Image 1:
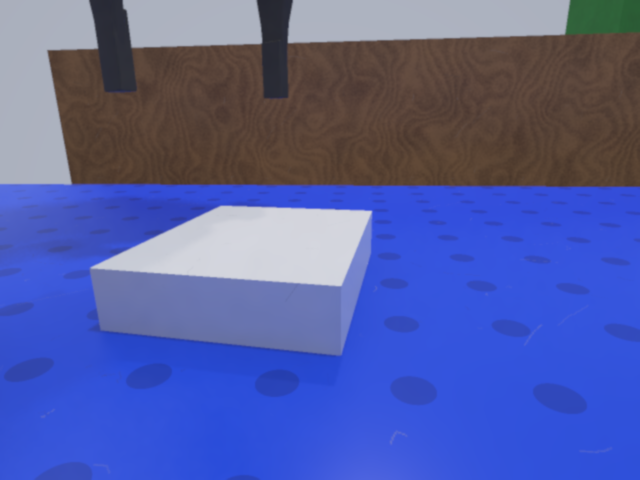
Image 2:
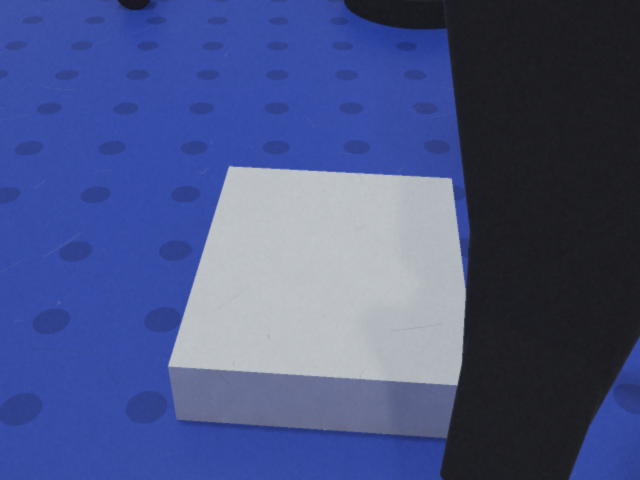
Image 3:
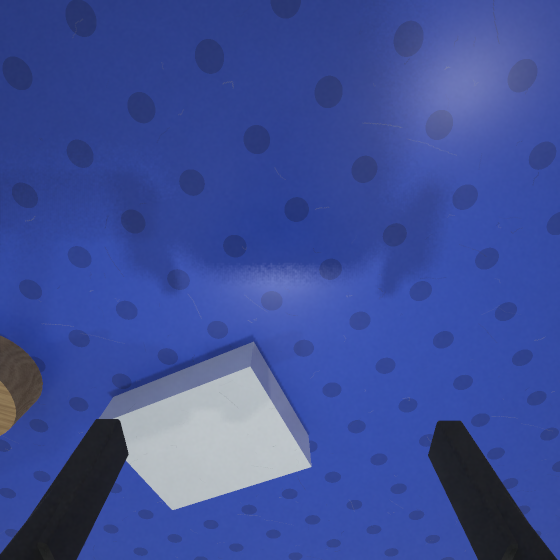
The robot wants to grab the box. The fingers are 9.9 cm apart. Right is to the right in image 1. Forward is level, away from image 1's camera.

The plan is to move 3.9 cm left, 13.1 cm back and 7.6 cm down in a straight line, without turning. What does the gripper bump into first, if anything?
The box
